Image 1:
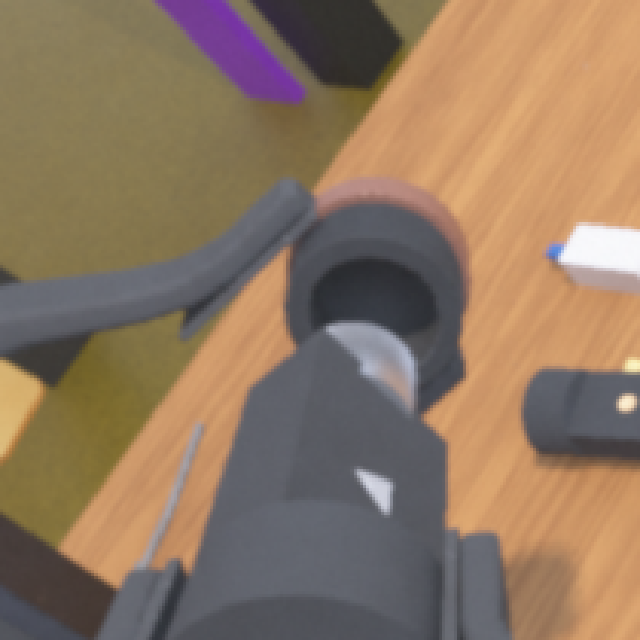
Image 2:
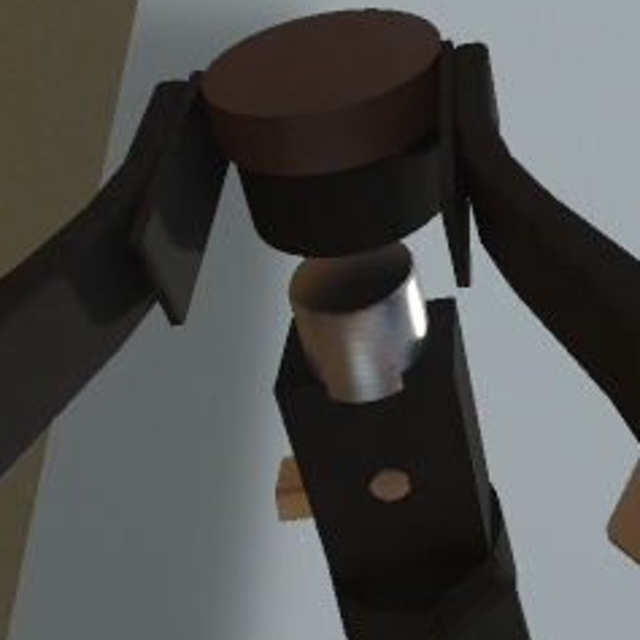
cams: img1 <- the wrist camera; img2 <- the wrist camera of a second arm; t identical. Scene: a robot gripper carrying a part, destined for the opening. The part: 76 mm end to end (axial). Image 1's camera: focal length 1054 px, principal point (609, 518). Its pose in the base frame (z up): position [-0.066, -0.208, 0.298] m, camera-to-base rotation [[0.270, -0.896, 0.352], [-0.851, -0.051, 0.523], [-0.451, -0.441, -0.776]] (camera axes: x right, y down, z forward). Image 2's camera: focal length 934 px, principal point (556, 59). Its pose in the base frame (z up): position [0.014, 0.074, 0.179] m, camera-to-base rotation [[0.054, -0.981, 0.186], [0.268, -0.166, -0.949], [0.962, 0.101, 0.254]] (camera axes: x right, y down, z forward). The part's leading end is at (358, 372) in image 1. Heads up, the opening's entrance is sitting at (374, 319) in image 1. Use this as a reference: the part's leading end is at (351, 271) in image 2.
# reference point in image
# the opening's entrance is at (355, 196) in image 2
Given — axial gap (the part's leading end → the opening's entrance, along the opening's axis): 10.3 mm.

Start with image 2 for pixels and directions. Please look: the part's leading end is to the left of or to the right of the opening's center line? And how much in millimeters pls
3.2 mm left
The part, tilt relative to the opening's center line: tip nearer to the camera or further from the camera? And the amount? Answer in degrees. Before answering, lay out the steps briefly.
Tip at (351, 271)
50 mm back along its center line: (406, 495)
If it were straight, that would be at (406, 495)
The difference has a component of 0.0 px nearer to the camera
At about 4.58 px/mm, that's 0.0 / 4.58 = 0.0 mm
Its back end leans asin(0.0 / 50) = 0° that way
Final answer: 0°
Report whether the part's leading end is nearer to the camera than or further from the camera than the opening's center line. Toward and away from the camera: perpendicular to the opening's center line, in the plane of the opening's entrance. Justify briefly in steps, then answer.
Image 2: tip at (351, 271), opening at (355, 196)
Image 1: tip at (358, 372), opening at (374, 319)
Let g be the gap along the axis, d the offset away from image 2's camera, and s the offset to the right in image 2
s ≈ -3.2 mm
In image 2 it looks 11.1 mm out along the axis: 0.85 g - 0.53 d - 0.01 s = 11.1
In image 1 it looks -1.5 mm across the axis (right is positive): 0.79 d - 0.61 s = -1.5
Solving: g = 10.3 mm, d = -4.4 mm
Final answer: Nearer
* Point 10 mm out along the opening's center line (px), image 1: (371, 346)
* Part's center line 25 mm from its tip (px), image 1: (345, 454)
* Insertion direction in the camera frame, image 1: [-0.11, -0.60, 0.79]
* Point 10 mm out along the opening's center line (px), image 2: (368, 248)
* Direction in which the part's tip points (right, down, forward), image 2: [-0.10, -0.89, -0.44]
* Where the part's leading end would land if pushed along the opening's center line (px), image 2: (338, 216)
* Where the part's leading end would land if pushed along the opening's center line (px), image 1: (362, 344)
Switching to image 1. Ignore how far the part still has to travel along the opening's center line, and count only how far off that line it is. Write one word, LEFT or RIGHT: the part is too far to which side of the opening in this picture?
LEFT
